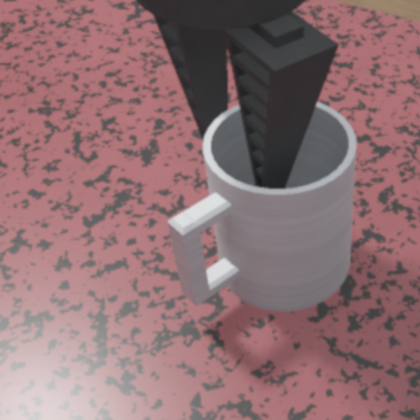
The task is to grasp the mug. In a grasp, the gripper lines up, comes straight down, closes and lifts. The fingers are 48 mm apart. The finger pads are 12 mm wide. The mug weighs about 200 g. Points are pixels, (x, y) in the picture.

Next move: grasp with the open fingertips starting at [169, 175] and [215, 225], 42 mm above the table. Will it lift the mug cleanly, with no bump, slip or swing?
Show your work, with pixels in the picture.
Way in: a finger hits the mug at [206, 162].
Answer: No.
